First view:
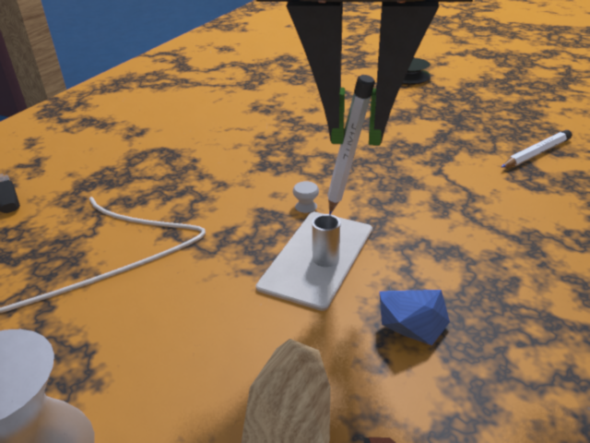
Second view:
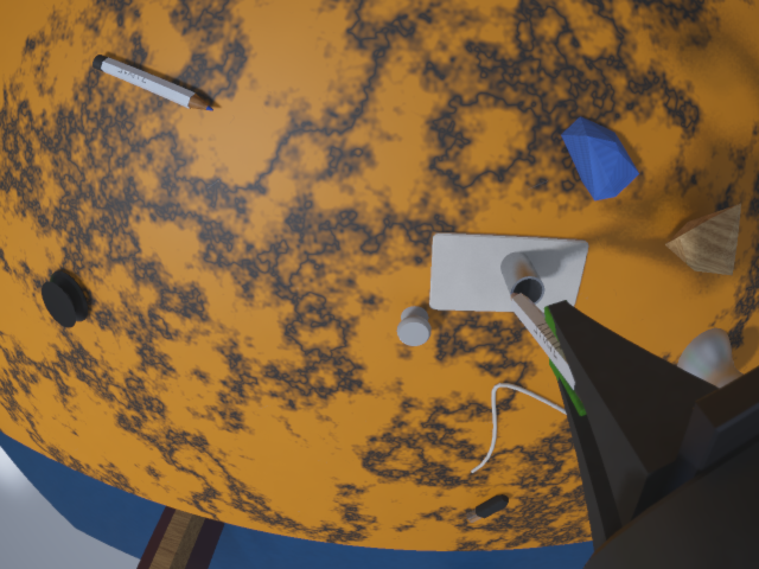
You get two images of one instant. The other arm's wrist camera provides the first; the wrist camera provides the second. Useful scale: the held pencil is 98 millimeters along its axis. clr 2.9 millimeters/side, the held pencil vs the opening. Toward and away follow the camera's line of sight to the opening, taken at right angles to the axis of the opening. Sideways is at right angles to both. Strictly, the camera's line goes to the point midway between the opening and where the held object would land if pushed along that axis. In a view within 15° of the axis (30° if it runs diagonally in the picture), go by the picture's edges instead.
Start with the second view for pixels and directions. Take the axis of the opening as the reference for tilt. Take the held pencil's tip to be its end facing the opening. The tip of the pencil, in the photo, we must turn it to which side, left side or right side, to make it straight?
right

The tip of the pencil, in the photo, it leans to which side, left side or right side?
left

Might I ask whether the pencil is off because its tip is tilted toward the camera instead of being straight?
No

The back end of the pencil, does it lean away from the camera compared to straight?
No

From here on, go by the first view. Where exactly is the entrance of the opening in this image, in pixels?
(326, 222)

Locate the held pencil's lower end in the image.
(330, 214)

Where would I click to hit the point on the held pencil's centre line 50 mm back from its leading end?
(346, 152)

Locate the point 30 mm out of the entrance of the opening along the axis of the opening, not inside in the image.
(326, 181)

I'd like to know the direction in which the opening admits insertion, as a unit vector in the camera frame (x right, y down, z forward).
[0.03, 0.81, 0.58]

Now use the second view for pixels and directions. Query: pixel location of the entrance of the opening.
(527, 292)

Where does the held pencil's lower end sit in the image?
(511, 293)

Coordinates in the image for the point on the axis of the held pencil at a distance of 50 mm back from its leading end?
(545, 332)

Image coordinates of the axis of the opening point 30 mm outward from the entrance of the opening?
(542, 326)

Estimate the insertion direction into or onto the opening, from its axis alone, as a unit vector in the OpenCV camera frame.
[0.10, -0.48, 0.87]

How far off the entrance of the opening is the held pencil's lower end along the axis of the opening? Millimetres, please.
0 mm

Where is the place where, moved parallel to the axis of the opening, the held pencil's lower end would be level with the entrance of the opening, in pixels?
(511, 293)

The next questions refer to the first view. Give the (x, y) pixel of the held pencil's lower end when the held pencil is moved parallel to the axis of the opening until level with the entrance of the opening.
(330, 214)

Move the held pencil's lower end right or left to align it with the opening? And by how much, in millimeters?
Left, 2 mm

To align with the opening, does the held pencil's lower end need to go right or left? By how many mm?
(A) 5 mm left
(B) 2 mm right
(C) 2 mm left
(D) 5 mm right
C

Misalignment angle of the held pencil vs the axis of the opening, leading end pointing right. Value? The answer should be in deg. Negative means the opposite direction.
-11

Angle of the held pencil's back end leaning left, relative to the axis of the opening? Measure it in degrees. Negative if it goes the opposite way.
-11
